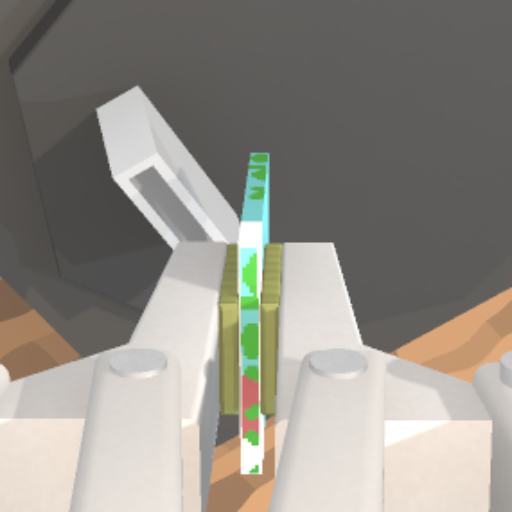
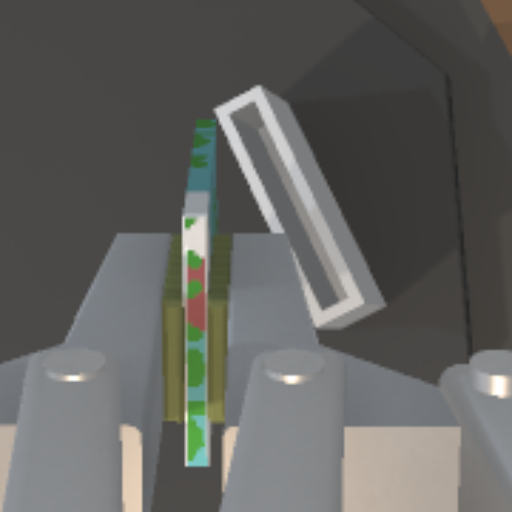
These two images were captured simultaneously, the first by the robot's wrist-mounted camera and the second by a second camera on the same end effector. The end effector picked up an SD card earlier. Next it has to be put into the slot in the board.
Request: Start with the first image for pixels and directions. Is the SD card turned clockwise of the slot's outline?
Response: Yes.
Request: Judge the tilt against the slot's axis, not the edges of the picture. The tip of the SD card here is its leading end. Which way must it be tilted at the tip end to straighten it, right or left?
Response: left
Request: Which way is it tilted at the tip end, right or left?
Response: right
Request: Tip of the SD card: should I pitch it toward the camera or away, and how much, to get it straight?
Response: Toward, 27°
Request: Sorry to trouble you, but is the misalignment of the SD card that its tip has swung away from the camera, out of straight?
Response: Yes
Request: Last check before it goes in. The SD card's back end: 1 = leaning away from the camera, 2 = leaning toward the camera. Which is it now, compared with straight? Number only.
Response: 2
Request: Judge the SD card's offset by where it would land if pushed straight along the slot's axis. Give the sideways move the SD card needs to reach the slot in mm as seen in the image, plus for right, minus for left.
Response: -8 mm
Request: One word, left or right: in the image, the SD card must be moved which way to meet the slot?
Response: left
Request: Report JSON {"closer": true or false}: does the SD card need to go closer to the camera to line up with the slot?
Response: {"closer": false}
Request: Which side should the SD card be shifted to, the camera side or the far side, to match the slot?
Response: The far side, 1 mm.
